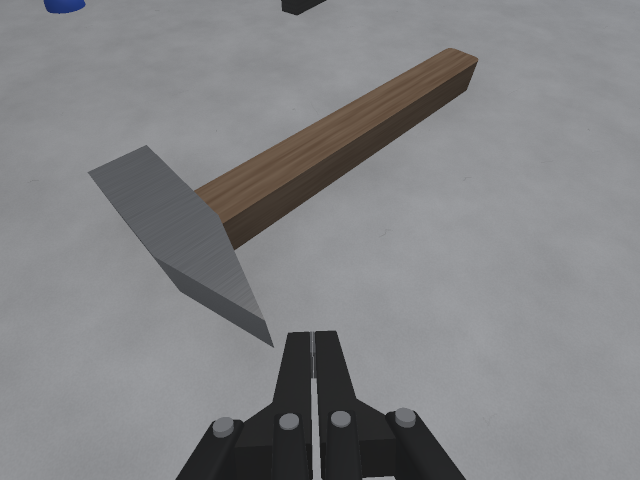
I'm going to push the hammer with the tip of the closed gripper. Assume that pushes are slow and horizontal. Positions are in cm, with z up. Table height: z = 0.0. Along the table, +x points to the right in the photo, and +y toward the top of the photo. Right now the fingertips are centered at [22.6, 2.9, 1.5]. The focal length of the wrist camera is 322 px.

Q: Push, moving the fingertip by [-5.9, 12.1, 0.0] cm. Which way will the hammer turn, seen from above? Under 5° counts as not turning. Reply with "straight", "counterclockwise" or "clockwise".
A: counterclockwise

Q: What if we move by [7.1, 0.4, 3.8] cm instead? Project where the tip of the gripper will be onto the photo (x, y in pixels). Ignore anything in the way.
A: [551, 288]

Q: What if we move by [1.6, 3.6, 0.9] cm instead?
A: [351, 252]
